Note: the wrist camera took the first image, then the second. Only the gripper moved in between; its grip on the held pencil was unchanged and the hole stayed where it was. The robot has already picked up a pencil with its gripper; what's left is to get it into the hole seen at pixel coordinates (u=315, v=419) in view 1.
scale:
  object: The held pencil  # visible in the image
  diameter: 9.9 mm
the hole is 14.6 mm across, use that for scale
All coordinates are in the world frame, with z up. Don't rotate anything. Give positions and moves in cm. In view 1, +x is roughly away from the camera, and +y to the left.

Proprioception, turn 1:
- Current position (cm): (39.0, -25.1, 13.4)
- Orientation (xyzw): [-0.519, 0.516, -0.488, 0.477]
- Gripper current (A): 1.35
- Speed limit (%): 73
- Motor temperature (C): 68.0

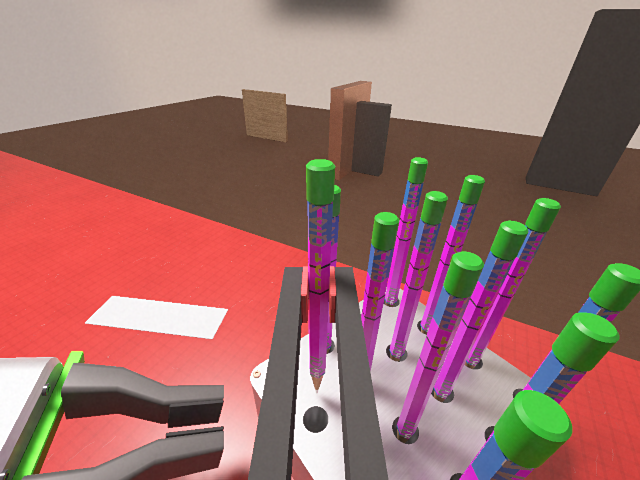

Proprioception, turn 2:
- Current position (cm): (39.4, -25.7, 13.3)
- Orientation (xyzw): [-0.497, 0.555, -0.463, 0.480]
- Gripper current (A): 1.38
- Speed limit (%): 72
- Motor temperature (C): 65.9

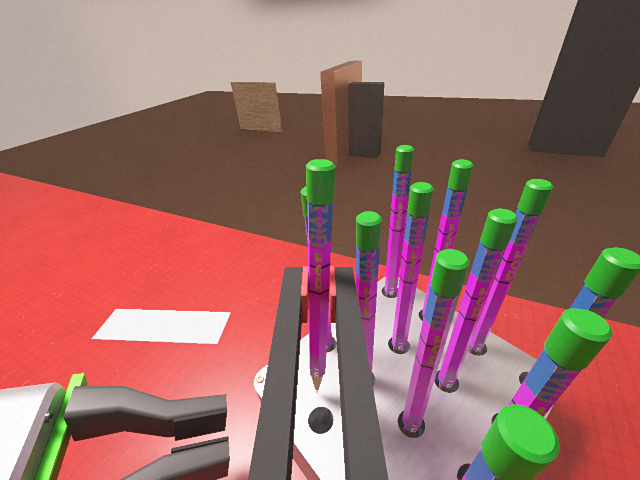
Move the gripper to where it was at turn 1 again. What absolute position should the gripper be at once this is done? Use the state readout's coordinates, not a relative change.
(39.0, -25.1, 13.4)
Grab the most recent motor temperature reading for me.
65.9 C
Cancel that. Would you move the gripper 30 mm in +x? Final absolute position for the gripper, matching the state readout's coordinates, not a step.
(42.4, -25.7, 13.3)
